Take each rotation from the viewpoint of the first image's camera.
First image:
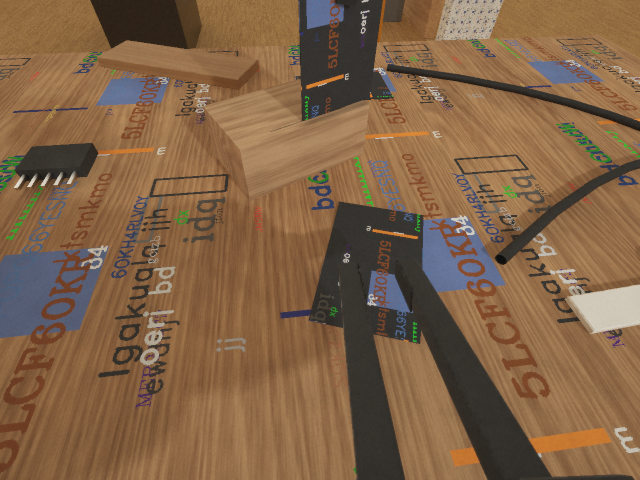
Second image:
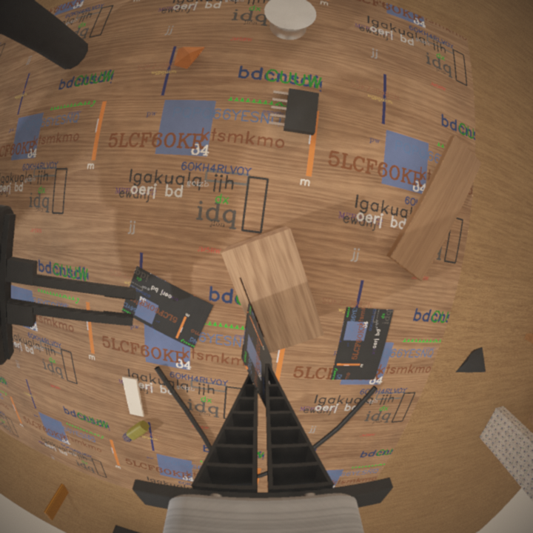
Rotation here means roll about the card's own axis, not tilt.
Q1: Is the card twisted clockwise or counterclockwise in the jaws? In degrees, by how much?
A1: Counterclockwise, 20°
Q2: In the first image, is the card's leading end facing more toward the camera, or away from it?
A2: Away
